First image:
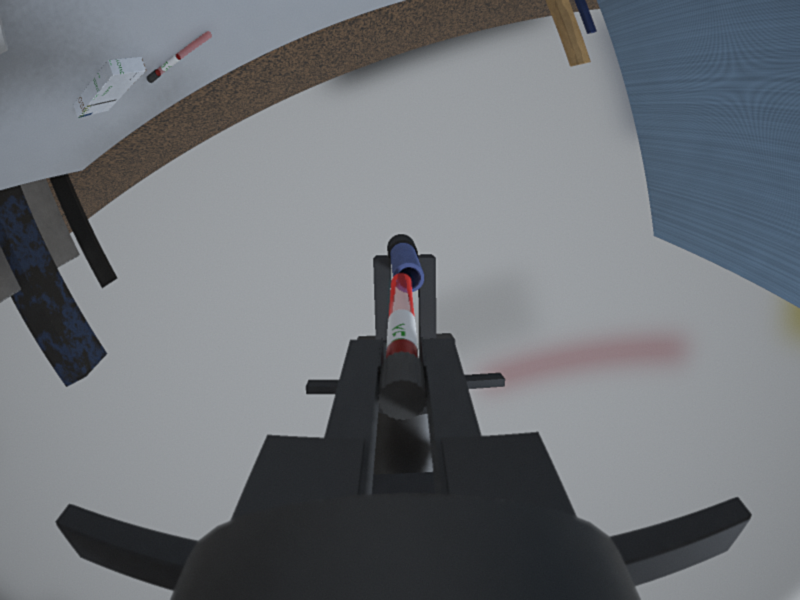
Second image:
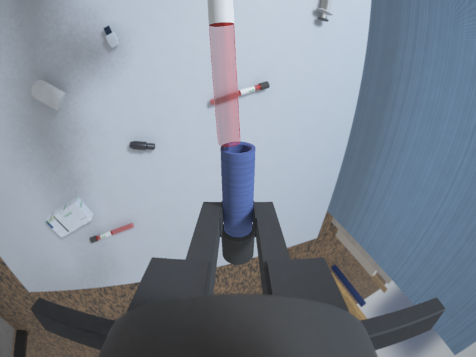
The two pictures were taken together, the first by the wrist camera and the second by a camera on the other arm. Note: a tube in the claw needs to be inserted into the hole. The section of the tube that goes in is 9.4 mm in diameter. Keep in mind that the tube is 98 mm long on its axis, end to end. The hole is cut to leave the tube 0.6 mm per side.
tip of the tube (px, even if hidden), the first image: [401, 282]
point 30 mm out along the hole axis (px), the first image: [414, 300]
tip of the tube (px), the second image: [229, 143]
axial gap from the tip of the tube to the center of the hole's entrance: 0.0023 m
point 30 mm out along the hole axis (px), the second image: [238, 76]
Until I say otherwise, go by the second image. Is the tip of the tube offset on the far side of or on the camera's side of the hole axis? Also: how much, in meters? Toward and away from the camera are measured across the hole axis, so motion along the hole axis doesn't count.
0.0012 m to the camera's side
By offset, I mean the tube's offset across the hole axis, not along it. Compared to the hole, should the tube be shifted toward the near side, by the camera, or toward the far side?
Toward the far side, 1.2 mm.
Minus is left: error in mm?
-3.7 mm
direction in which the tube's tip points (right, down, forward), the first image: [0.00, -0.33, 0.94]
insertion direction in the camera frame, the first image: [-0.05, -0.35, 0.94]
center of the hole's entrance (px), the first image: [408, 278]
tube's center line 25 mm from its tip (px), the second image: [225, 83]
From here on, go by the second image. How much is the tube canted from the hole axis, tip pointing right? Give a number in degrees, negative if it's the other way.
2.9
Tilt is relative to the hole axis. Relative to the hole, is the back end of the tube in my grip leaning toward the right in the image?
No
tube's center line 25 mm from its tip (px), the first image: [401, 300]
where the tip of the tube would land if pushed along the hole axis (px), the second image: [229, 148]
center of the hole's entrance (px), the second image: [238, 147]
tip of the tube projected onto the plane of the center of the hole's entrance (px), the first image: [401, 280]
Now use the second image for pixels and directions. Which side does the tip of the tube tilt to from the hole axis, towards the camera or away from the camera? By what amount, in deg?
1.3° towards
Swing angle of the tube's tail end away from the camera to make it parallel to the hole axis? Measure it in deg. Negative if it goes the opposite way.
-1.3
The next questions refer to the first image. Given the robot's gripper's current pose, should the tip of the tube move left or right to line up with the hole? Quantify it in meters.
0.0038 m right
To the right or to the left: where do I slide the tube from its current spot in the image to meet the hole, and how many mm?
To the right, 3.8 mm
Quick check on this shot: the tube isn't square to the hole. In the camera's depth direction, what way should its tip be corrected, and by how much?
Toward the camera, 1.8°
